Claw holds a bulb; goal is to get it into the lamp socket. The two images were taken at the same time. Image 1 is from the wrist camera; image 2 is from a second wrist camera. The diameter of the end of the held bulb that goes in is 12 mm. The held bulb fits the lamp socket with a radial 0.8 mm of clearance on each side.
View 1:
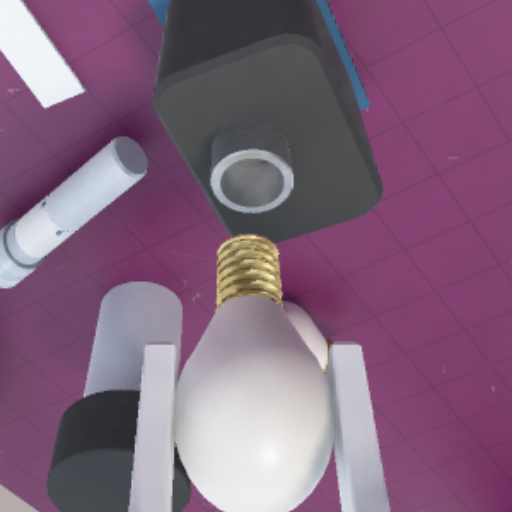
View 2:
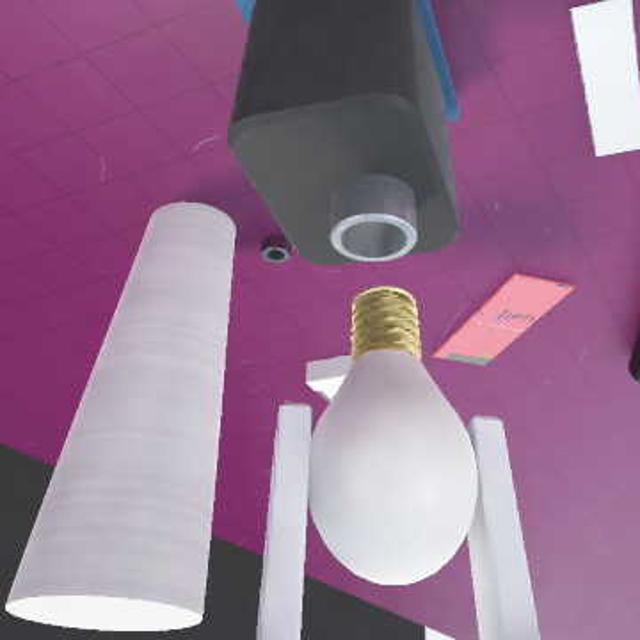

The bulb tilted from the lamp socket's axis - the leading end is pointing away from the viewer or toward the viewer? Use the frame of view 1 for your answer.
Toward
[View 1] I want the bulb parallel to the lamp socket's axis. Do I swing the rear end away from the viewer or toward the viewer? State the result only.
Toward
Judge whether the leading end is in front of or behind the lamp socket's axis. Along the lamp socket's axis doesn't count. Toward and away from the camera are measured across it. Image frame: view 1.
Behind
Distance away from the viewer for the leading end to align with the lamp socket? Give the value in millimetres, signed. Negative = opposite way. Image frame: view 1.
-3
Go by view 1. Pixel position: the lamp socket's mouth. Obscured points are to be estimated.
[252, 183]
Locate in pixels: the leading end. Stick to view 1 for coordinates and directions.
[247, 251]
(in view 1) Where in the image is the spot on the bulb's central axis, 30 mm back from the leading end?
[254, 436]
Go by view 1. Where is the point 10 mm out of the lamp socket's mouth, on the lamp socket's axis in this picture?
[254, 221]
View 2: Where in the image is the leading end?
[384, 303]
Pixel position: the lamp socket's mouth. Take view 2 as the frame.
[373, 240]
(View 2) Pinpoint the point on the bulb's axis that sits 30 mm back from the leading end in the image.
[392, 496]
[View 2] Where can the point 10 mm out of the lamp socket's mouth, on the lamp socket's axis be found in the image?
[373, 288]
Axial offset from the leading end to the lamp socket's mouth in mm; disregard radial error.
14 mm
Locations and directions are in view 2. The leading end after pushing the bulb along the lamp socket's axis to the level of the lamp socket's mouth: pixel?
[382, 232]
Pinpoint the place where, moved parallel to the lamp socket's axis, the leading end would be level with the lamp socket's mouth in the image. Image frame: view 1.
[245, 194]
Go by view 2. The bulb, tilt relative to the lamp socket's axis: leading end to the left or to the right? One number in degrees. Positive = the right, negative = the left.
-1
